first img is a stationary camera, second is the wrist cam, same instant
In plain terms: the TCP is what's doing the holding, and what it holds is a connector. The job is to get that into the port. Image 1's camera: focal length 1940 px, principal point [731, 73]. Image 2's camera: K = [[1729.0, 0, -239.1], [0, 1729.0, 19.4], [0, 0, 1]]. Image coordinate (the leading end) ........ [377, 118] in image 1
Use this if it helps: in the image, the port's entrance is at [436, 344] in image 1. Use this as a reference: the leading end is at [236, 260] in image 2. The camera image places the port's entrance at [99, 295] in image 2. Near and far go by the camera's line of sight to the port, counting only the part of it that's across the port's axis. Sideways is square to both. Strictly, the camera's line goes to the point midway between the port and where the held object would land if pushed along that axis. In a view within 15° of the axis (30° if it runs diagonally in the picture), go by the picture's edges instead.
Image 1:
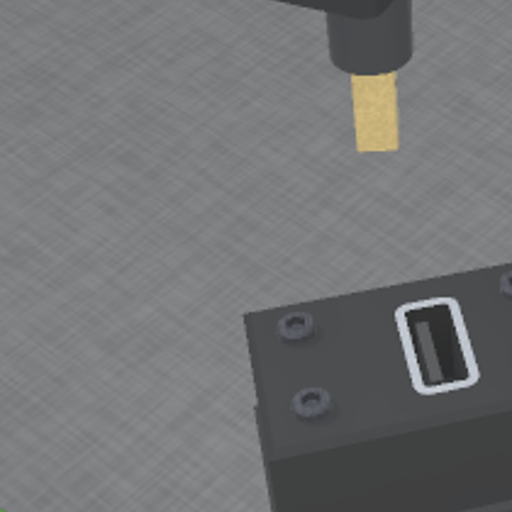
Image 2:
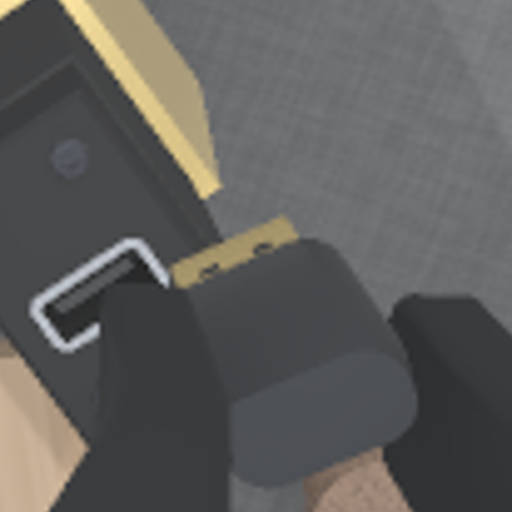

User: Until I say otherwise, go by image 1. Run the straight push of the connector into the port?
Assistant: Not yet. Turn the connector 9.3° counterclockwise, as seen from its back end. Shift the connector 4.1 mm right and 15.0 mm to the near side. Then guide it straight in.
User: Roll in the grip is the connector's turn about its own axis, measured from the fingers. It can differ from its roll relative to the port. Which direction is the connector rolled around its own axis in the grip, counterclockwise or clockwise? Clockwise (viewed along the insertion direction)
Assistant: counterclockwise
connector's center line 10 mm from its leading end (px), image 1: [372, 46]
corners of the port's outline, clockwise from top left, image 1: [403, 311], [448, 302], [470, 379], [424, 388]
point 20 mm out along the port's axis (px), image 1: [424, 209]
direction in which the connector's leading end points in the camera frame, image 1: [-0.05, 0.80, 0.60]
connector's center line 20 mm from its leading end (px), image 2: [274, 336]
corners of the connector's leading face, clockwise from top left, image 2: [168, 265], [284, 213], [304, 254], [189, 305]
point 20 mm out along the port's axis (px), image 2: [115, 360]
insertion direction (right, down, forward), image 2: [0.11, -0.17, 0.98]
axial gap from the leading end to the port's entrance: 21.1 mm
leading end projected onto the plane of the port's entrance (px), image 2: [205, 200]
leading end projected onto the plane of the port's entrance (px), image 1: [392, 259]
